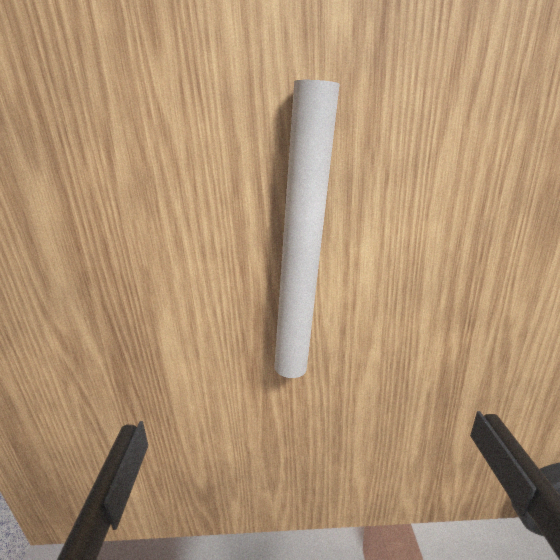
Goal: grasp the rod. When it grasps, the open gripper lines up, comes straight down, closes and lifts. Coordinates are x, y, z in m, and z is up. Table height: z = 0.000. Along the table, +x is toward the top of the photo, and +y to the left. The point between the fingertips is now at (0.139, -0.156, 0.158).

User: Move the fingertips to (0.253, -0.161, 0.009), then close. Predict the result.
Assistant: The fingers miss it, and close on air.

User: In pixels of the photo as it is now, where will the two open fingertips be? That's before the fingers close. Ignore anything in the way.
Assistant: (209, 62) and (386, 60)
